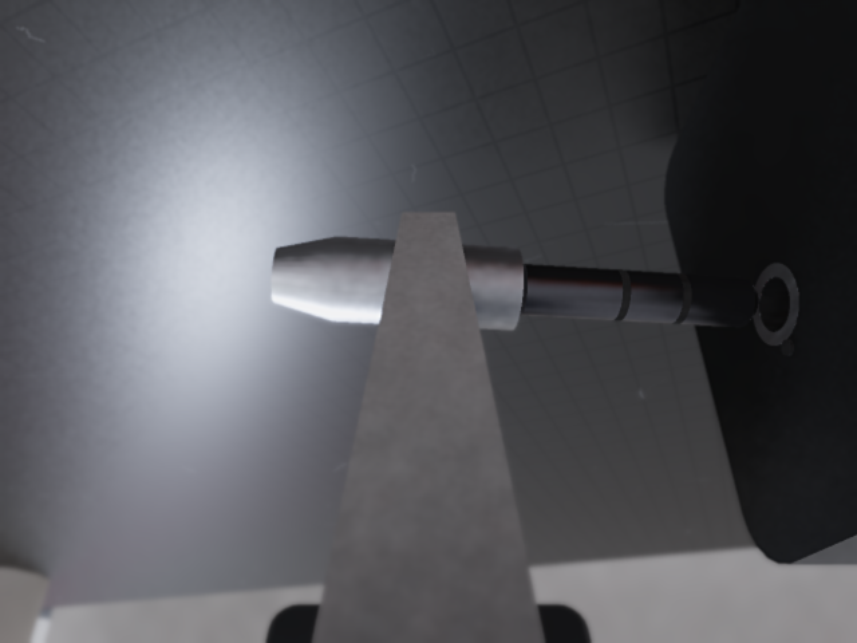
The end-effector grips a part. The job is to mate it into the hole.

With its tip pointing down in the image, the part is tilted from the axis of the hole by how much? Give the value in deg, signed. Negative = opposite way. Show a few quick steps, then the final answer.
Tip at [748, 302]
50 mm back along its center line: [350, 279]
If it were straight, that would be at [351, 294]
The difference has a component of 14.4 px up in the image
At about 8.2 px/mm, that's 14.4 / 8.2 = 1.8 mm
Its rear end leans asin(1.8 / 50) = 2° that way, so its tip points down in the image
Final answer: 2

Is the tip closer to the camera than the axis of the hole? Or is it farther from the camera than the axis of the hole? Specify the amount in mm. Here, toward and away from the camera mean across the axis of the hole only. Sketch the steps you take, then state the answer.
Tip at [748, 302], hole at [774, 304]
Gap along the axis ≈ 3.4 mm
Pushed straight in, it lands at [774, 303]
Its miss has a component of 0.4 px closer to the camera
Scale that way ≈ 4.41 px/mm
Offset = 0.4 / 4.41 = 0.1 mm
Final answer: 0.1 mm closer

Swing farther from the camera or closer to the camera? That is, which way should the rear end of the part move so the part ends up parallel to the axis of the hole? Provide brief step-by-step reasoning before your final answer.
Tip at [748, 302]
50 mm back along its center line: [350, 279]
If it were straight, that would be at [351, 294]
The difference has a component of 1.8 px closer to the camera
At about 0.75 px/mm, that's 1.8 / 0.75 = 2.4 mm
Its rear end leans asin(2.4 / 50) = 3° that way, so its tip points farther from the camera
Final answer: farther
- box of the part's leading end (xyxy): [738, 285, 758, 320]
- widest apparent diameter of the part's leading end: 35 px
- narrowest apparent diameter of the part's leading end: 20 px
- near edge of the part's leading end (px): [758, 302]
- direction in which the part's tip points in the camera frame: [1.00, 0.05, 0.08]
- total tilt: 3 degrees
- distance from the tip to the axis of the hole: 0.2 mm
